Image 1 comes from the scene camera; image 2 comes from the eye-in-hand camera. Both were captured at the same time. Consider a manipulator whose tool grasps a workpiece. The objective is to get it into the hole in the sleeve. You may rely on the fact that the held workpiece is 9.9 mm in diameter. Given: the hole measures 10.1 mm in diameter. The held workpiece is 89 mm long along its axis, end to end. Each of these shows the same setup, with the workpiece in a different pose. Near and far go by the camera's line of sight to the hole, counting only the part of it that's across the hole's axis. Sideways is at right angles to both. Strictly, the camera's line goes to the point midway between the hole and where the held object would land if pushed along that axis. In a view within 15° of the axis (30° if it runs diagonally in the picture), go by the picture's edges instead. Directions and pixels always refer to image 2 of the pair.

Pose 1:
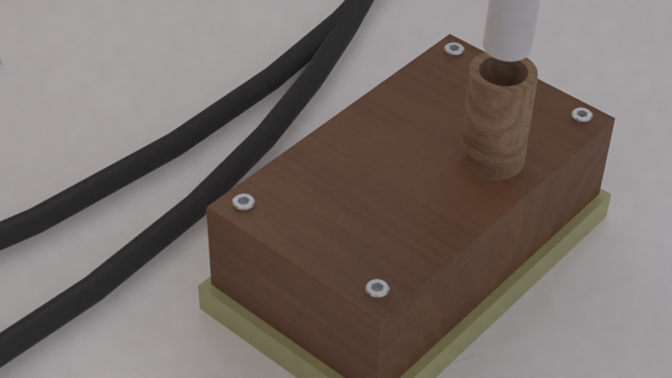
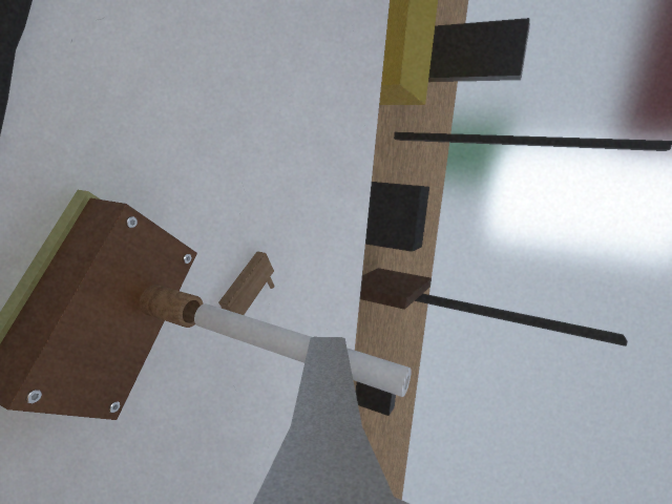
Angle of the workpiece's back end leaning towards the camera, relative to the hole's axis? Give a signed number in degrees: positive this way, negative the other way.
-2
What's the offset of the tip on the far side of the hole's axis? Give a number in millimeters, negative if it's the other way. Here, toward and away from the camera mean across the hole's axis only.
0

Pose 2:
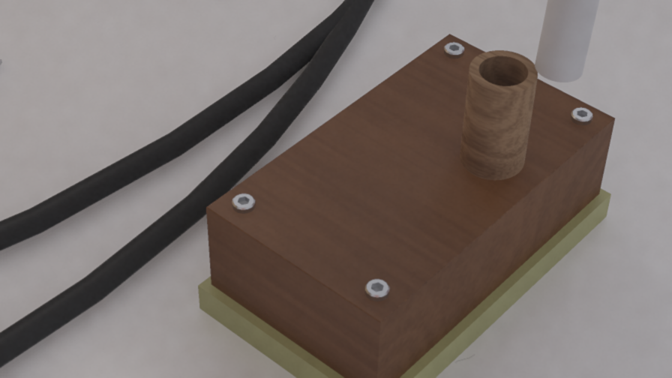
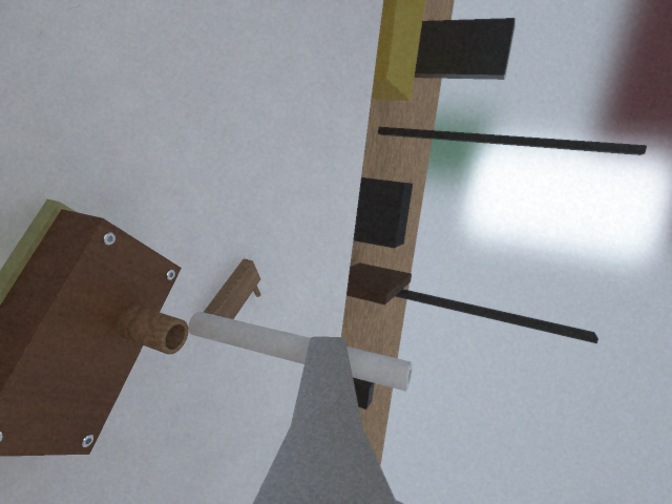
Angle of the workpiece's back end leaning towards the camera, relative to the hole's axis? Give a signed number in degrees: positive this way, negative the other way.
-1
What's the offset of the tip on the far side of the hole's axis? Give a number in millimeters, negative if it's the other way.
+8

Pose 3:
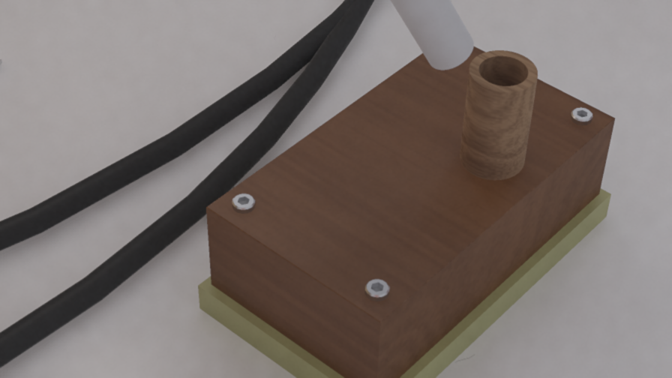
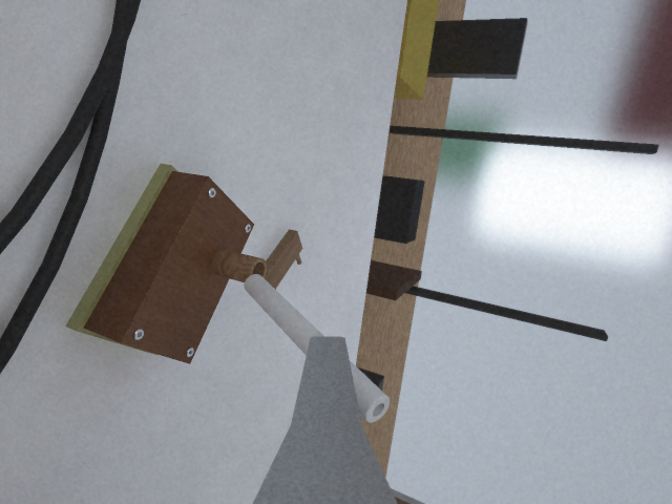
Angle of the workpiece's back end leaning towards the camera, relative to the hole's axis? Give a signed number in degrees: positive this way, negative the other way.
+23
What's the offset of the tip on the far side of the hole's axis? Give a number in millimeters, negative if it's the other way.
-10

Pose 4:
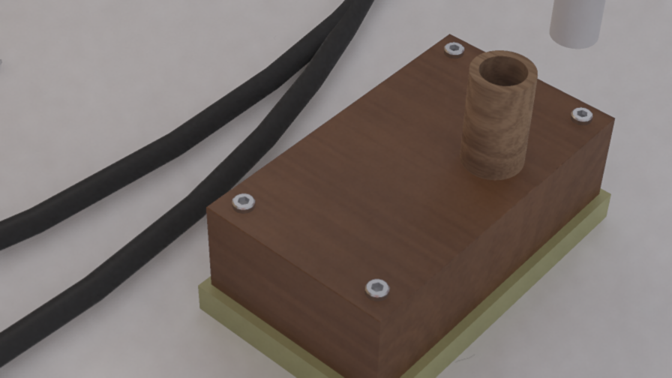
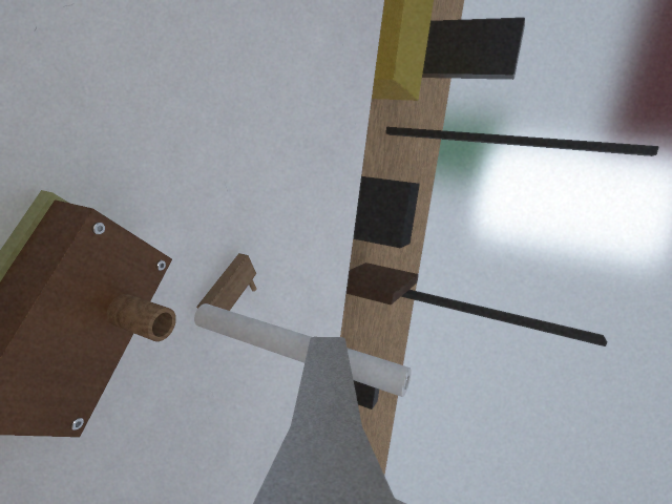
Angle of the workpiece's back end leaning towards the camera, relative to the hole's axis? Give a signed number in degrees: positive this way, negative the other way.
0
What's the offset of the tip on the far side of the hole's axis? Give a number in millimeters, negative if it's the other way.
+10

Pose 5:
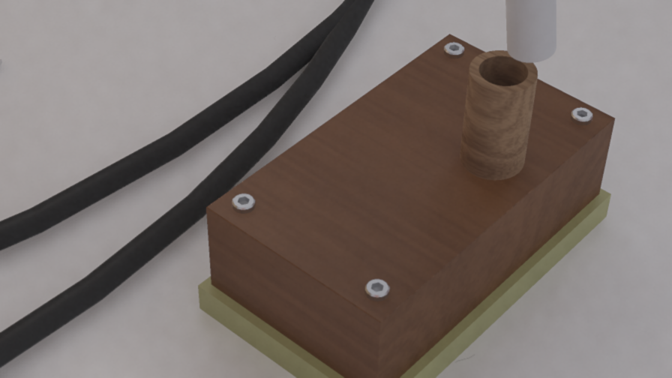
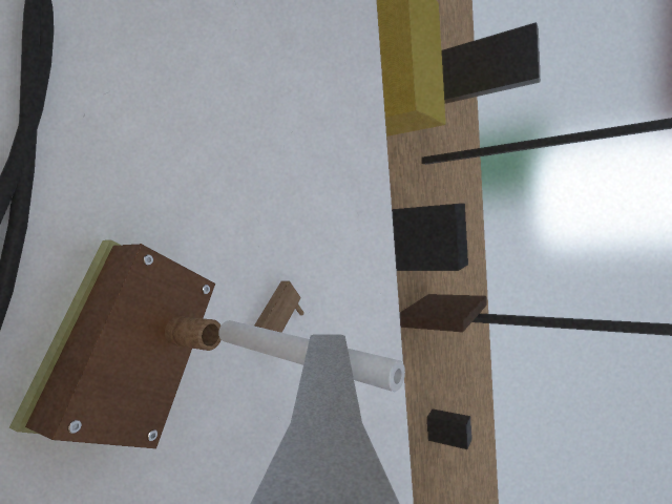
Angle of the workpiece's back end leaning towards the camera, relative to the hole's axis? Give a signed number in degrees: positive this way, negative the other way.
+6
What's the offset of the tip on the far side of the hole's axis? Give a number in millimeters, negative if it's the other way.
+4

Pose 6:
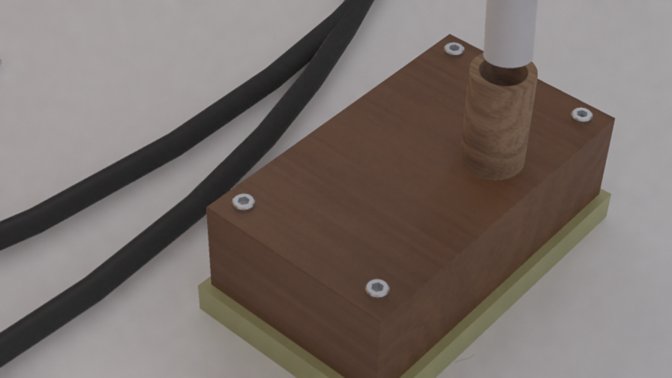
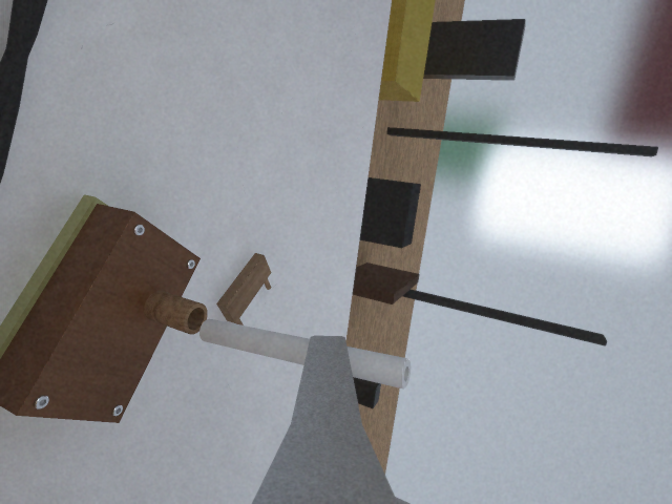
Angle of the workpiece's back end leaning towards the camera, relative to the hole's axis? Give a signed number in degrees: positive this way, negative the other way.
+6
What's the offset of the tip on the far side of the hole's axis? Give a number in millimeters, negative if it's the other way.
+2
